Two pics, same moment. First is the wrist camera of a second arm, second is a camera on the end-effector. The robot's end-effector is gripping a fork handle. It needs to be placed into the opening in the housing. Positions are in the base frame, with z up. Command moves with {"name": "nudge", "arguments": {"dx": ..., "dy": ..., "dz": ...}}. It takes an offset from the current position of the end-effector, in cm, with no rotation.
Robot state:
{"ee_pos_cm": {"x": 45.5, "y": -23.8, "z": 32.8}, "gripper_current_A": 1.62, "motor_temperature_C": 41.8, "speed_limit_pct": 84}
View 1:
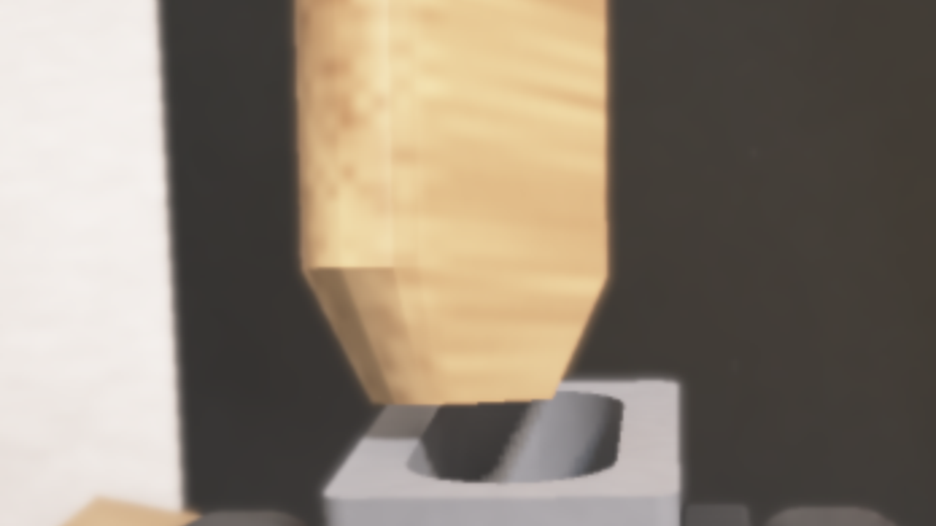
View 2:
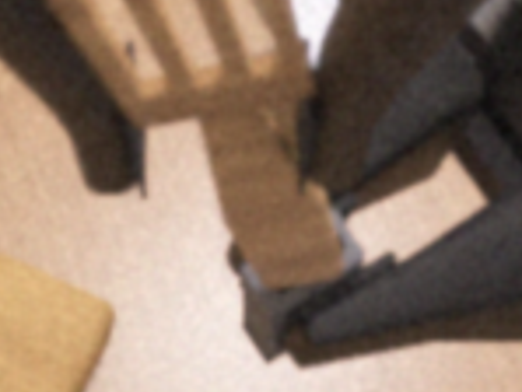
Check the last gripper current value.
1.62 A

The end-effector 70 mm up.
{"name": "nudge", "arguments": {"dx": 0.0, "dy": 0.0, "dz": 7.0}}
